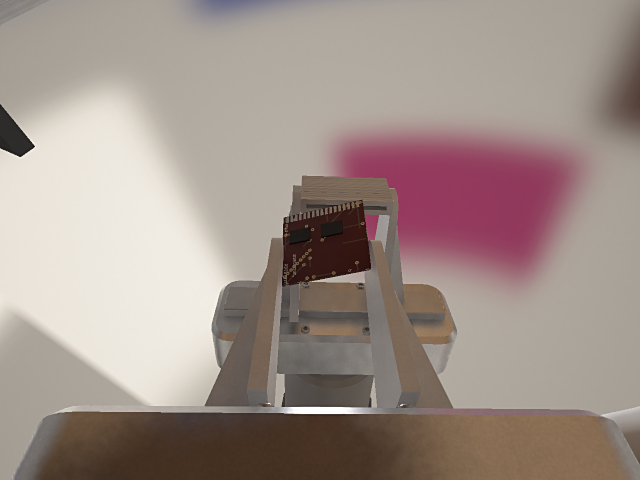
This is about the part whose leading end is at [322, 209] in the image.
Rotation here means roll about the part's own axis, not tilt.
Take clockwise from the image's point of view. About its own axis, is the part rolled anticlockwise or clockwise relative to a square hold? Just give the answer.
Anticlockwise
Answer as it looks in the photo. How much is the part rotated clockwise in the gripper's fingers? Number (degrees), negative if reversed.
-19
